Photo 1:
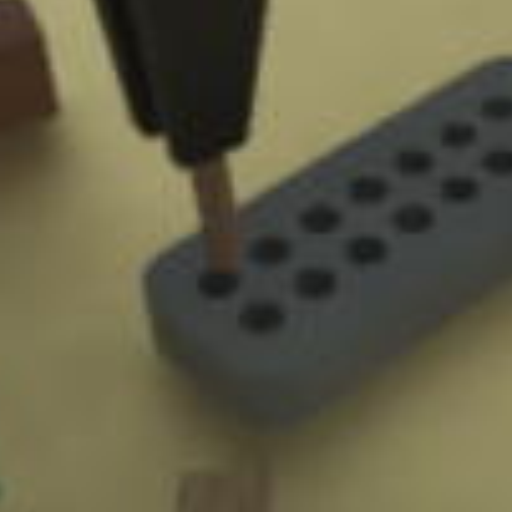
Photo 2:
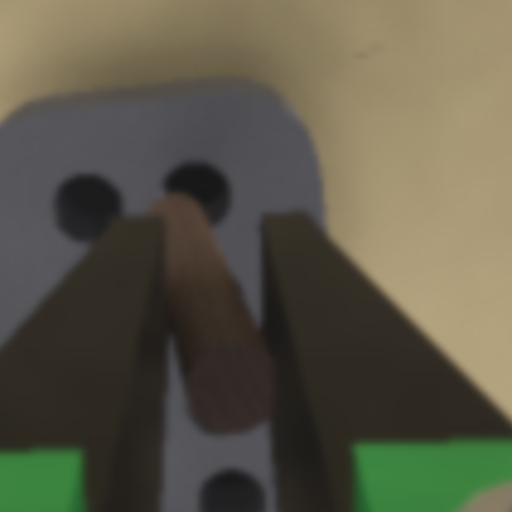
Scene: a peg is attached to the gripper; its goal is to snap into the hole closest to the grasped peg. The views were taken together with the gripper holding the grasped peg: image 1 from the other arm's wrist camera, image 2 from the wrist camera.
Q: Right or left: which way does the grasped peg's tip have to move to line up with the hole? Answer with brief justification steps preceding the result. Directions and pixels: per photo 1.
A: Tip at (228, 260), hole at (218, 282)
Gap along the axis ≈ 6.6 mm
Pushed straight in, it lands at (231, 286)
Its miss has a component of 13.2 px right
Scale that way ≈ 5.24 px/mm
Offset = 13.2 / 5.24 = 2.5 mm
So: left

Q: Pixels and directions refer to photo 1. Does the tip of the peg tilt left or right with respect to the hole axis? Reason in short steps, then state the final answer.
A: Tip at (228, 260)
20 mm back along its center line: (209, 172)
If it were straight, that would be at (217, 177)
The difference has a component of 7.0 px left
At about 5.58 px/mm, that's 7.0 / 5.58 = 1.3 mm
Its back end leans asin(1.3 / 20) = 4° that way, so its tip points right
So: right

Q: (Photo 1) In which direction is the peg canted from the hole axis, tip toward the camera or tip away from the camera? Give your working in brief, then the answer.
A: Tip at (228, 260)
20 mm back along its center line: (209, 172)
If it were straight, that would be at (217, 177)
The difference has a component of 7.3 px away from the camera
At about 3.44 px/mm, that's 7.3 / 3.44 = 2.1 mm
Its back end leans asin(2.1 / 20) = 6° that way, so its tip points toward the camera
So: toward
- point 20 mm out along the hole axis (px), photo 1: (206, 203)
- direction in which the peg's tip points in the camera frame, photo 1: [0.12, 0.81, 0.58]
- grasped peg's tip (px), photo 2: (174, 224)
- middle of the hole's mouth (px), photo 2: (196, 196)
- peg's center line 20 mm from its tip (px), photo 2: (193, 277)
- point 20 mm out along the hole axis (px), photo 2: (194, 244)
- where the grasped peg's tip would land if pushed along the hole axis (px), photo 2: (175, 209)
